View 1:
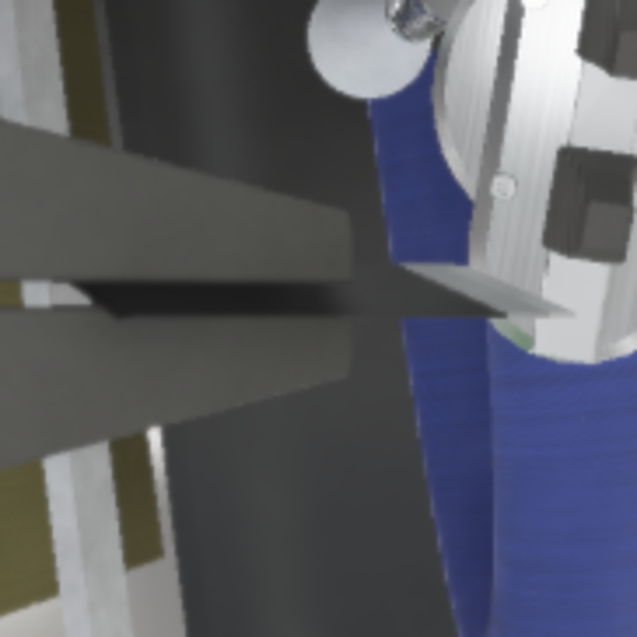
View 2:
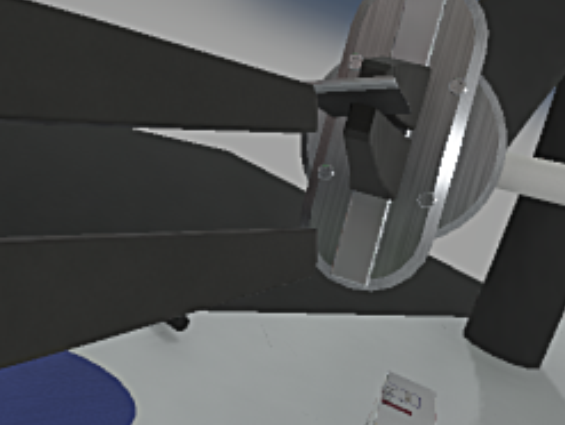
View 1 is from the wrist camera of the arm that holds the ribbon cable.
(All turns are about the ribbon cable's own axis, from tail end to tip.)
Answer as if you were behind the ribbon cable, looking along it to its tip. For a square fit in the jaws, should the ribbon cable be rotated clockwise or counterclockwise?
Counterclockwise
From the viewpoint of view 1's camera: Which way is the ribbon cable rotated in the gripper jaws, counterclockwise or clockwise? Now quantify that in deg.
Clockwise, 17°
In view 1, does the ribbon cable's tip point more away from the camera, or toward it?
Away
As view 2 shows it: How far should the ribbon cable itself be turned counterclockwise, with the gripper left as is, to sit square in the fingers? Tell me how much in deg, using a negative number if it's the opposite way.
-17
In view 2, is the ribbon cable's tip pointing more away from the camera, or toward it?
Toward
